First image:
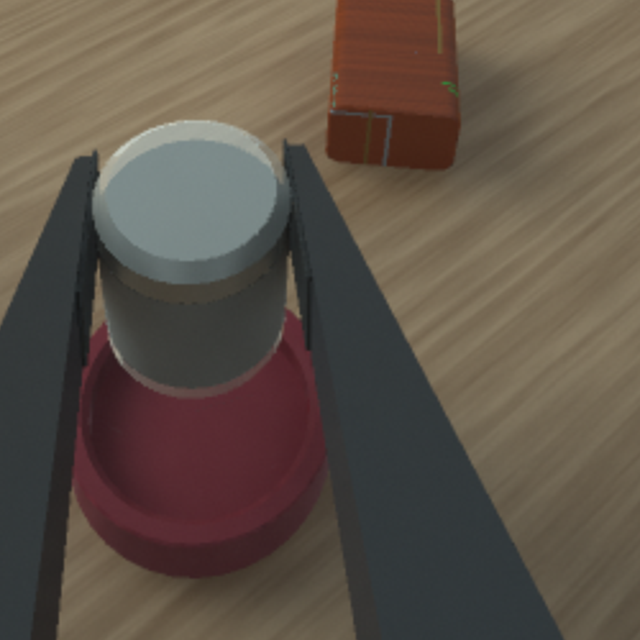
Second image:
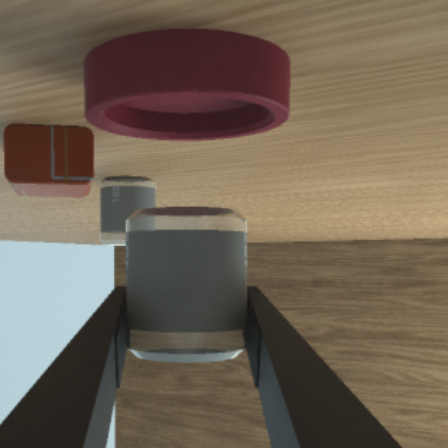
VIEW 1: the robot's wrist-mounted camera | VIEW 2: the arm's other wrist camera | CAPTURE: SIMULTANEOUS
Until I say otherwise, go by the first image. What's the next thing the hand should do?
It's lined up and straight, so push it straight in.
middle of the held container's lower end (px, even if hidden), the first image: (197, 319)
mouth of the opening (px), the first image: (199, 399)
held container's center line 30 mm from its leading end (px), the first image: (192, 194)
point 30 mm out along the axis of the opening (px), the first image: (195, 292)
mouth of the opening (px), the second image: (186, 120)
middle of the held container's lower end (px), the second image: (186, 211)
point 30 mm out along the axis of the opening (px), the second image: (186, 260)
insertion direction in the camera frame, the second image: [0.00, -1.00, -0.06]
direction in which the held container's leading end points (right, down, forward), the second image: [0.00, -1.00, -0.06]
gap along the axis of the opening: 19.2 mm
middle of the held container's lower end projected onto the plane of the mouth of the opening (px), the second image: (186, 122)
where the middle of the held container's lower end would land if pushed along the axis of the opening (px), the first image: (199, 385)
